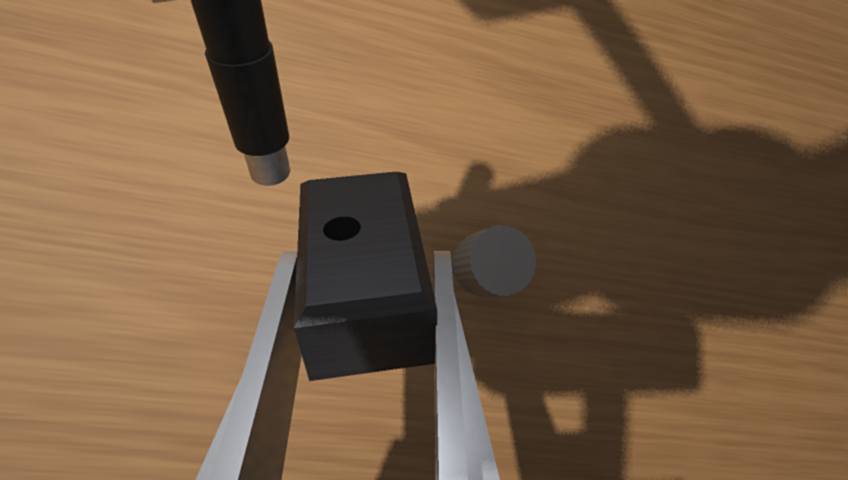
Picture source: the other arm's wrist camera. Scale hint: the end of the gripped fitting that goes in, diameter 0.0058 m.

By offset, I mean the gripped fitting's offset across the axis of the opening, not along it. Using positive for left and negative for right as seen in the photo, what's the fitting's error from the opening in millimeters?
+9.2 mm

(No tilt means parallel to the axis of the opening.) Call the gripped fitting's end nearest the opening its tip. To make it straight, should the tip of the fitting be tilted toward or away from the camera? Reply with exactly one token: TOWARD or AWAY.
TOWARD

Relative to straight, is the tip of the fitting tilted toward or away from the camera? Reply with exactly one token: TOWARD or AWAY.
AWAY

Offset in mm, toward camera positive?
2.7 mm
